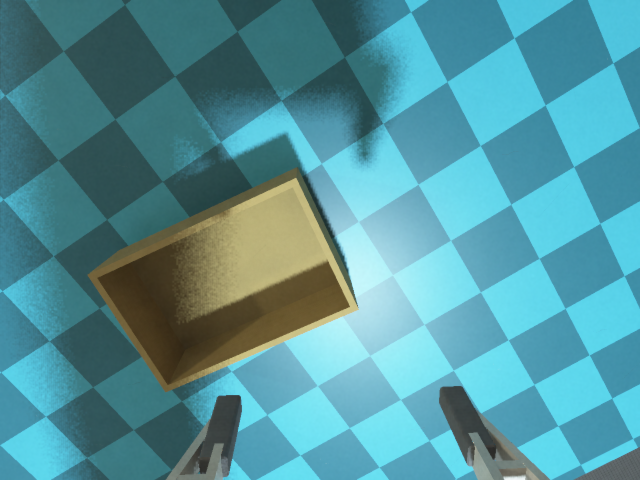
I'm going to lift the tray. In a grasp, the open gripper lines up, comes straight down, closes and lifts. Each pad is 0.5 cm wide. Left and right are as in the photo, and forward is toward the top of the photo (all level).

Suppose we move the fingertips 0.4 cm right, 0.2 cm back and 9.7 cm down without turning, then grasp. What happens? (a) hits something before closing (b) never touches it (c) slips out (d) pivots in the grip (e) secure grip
b

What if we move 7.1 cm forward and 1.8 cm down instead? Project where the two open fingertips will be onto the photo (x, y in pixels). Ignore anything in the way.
[238, 202] and [440, 196]

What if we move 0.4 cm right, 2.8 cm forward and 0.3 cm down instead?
[250, 330] and [453, 322]
